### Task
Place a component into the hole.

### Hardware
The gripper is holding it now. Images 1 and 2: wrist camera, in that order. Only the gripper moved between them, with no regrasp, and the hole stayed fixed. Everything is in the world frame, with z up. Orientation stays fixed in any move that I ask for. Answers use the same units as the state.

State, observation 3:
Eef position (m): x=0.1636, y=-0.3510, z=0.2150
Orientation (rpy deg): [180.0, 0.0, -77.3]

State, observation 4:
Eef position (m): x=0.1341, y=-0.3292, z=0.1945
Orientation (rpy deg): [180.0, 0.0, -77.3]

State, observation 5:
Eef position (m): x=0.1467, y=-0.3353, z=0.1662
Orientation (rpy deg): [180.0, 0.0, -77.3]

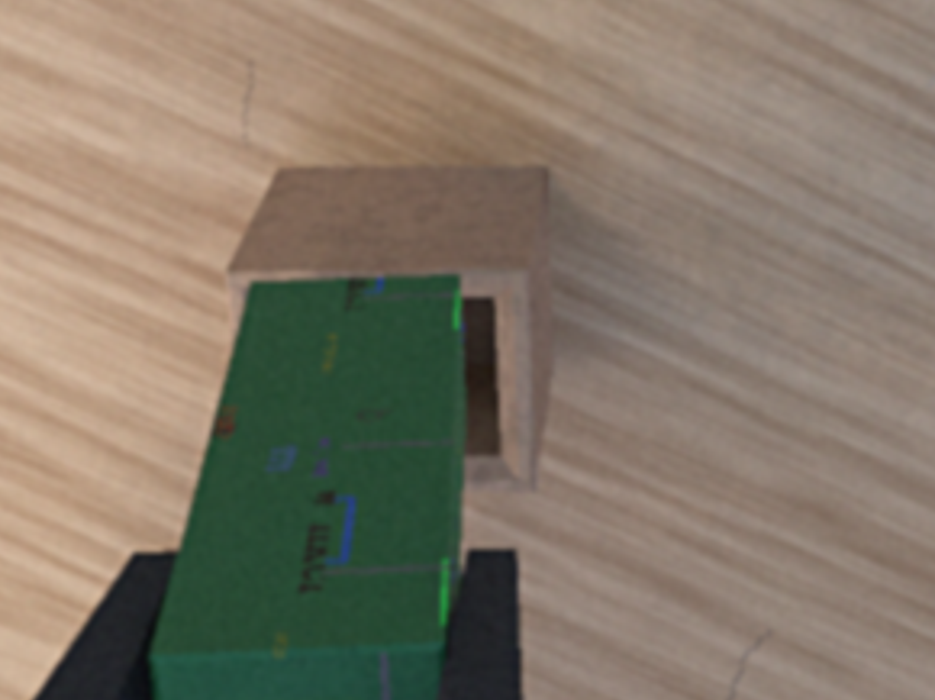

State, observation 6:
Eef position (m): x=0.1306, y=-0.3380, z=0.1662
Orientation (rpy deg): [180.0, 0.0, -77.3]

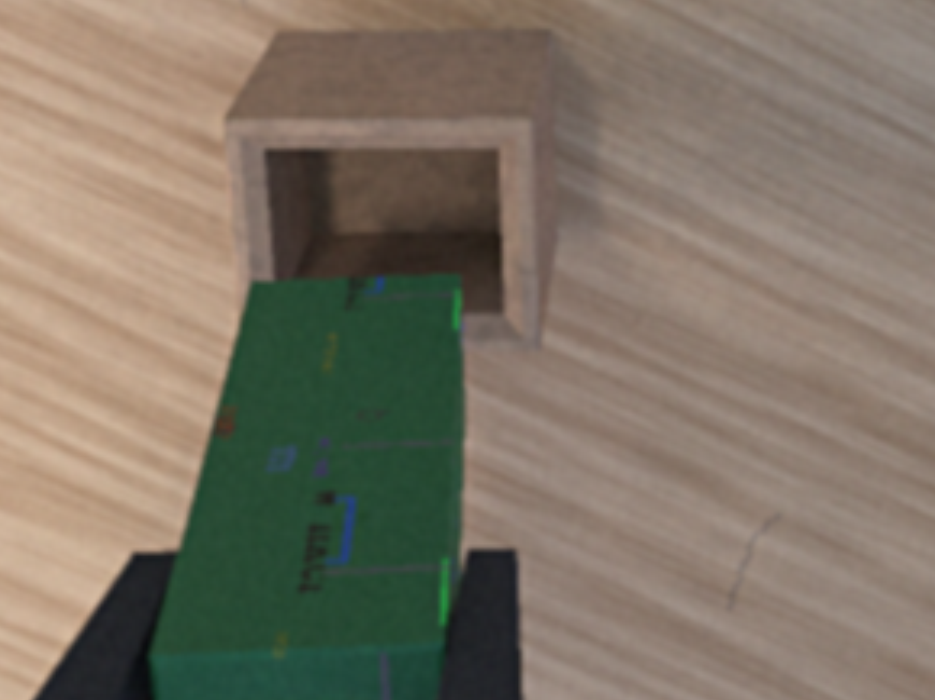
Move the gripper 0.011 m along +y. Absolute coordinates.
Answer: x=0.1306, y=-0.3270, z=0.1662

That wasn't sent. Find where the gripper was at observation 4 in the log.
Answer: x=0.1341, y=-0.3292, z=0.1945
